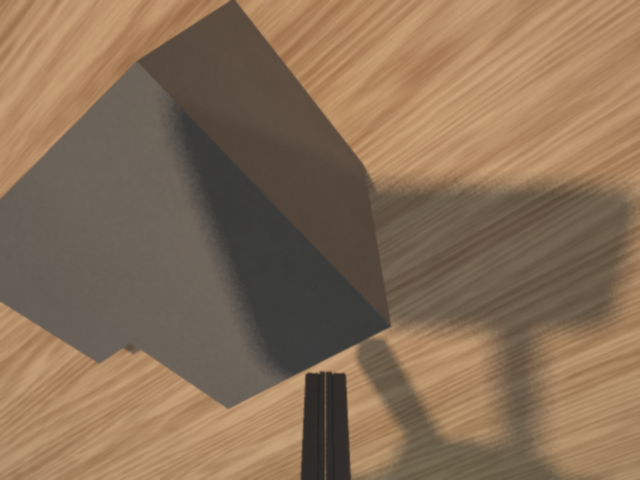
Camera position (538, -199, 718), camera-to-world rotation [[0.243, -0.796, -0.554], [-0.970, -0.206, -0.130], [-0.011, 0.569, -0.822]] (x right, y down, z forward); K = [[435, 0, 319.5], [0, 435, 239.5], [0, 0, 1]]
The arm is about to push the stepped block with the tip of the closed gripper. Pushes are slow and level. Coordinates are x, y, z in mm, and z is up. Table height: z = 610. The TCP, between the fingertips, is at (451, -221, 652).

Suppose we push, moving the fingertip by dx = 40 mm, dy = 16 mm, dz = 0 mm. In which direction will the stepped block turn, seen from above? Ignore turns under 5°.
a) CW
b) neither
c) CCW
c

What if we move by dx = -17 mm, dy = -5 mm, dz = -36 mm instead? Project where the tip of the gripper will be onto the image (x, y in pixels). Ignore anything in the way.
(327, 329)

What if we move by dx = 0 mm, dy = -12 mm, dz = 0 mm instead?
(373, 395)

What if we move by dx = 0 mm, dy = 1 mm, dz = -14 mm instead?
(322, 343)
